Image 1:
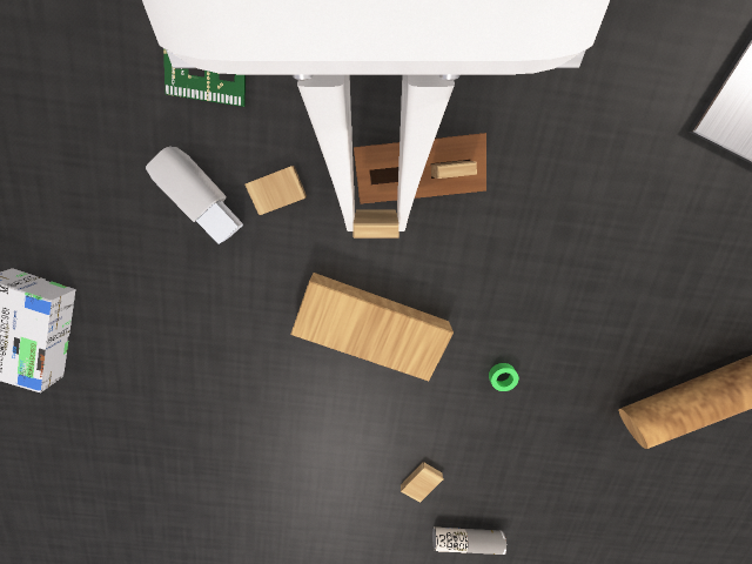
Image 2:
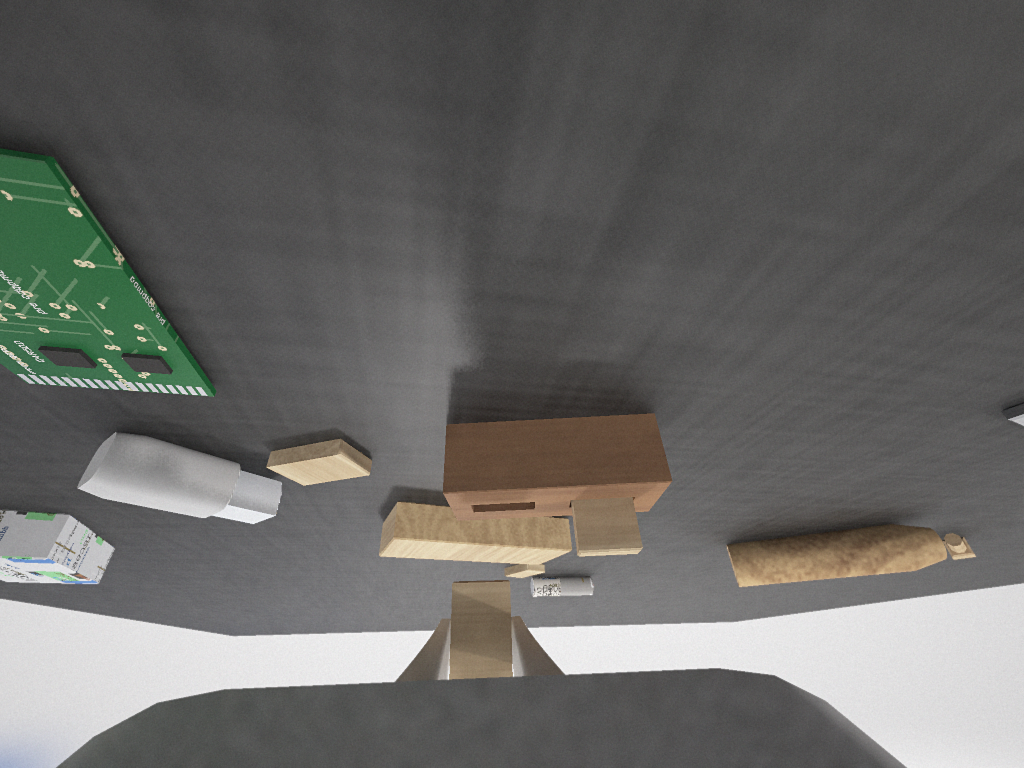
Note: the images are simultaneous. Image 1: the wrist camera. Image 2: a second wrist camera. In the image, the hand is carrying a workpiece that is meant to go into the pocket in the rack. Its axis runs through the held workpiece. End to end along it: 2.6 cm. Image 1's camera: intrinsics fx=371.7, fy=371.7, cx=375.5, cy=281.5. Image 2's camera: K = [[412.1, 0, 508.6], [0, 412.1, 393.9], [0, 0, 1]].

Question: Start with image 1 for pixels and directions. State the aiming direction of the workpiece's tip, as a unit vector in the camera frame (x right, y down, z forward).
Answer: [0.00, -0.38, 0.92]
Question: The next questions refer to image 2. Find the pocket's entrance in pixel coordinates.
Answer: [503, 507]
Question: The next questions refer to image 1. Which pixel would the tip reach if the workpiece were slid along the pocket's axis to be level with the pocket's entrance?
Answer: [375, 210]
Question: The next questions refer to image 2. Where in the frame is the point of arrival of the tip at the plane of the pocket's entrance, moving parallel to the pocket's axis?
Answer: [481, 523]
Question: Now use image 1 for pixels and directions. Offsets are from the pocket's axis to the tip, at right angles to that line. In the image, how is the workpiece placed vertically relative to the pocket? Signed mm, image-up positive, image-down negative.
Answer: -16 mm
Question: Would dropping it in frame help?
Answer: No
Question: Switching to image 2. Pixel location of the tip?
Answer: [481, 581]
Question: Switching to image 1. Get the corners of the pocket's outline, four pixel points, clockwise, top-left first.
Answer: [369, 170], [408, 165], [409, 180], [370, 184]
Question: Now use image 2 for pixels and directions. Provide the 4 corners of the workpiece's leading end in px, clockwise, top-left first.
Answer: [454, 581], [508, 579], [507, 581], [455, 582]
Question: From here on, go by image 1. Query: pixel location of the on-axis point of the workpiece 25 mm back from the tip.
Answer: [376, 230]
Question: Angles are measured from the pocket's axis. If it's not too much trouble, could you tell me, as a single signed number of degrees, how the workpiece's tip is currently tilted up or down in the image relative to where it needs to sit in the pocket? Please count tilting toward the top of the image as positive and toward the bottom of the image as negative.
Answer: +3°
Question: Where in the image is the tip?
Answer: [375, 215]
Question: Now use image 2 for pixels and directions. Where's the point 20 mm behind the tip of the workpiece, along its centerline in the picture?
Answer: [481, 661]
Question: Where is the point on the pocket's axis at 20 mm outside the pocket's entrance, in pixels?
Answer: [505, 582]
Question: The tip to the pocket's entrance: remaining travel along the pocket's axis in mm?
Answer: 17 mm
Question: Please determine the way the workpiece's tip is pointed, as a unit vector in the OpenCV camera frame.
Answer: [-0.03, -0.87, 0.49]
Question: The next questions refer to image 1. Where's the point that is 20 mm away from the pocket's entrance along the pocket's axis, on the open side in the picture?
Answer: [391, 178]
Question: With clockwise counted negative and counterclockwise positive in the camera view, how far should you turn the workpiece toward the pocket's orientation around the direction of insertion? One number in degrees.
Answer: +6°
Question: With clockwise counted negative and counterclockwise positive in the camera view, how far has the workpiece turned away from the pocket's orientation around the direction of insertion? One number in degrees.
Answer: -6°
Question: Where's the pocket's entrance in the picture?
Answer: [389, 175]
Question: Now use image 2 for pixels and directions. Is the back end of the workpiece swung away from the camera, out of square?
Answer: Yes
